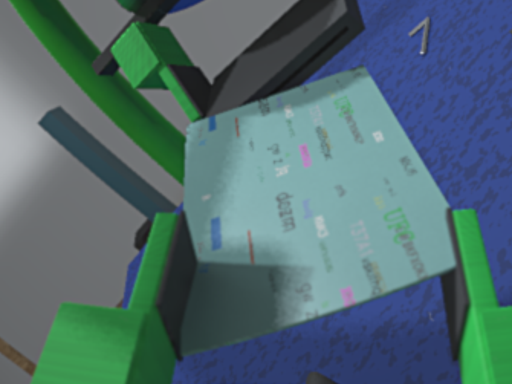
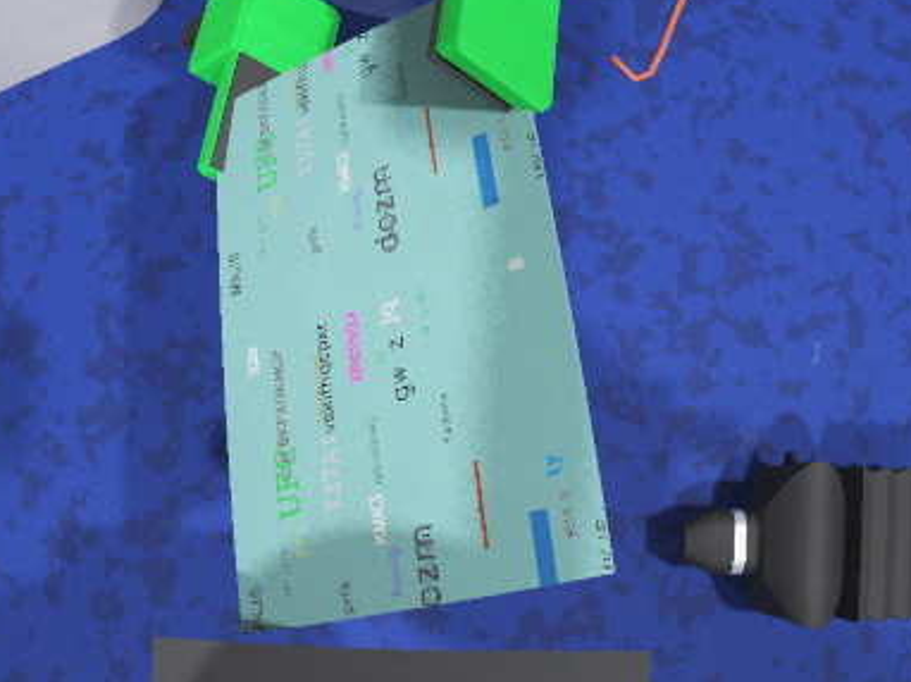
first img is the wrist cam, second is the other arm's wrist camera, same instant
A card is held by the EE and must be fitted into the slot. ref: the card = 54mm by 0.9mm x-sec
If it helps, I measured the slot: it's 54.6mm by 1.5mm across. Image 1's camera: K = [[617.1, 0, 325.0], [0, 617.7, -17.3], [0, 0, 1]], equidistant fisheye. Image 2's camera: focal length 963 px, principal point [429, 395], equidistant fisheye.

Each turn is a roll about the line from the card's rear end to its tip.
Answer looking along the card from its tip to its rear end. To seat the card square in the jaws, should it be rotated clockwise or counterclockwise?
Counterclockwise
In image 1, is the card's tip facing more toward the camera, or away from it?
Away
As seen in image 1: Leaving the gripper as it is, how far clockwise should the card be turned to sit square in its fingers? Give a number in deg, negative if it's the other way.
+14.8
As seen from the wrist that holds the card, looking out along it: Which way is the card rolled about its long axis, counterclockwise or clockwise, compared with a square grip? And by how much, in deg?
Counterclockwise, 14.8°
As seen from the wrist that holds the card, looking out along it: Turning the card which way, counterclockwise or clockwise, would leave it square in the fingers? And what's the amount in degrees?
Clockwise, 14.8°
